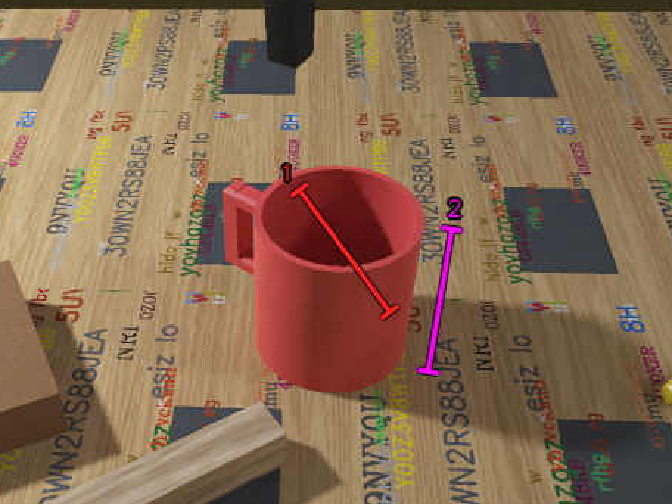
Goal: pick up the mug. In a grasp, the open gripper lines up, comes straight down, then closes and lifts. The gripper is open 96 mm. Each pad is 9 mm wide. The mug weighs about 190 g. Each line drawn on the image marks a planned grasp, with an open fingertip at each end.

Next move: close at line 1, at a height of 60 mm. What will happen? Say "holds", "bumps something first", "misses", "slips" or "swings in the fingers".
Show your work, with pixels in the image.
Open fingertips: [299, 189] and [389, 312]
Way in: clear.
The fingers overlap it by 19 mm from their tips.
Width at the pads: 76 mm
Once gripped, the pads press on it head-on.
Weight: about 190 g
Center of mass: [323, 283], 7 mm horizontally from the middle of where it's gripped
The pads can hold that.
Answer: holds
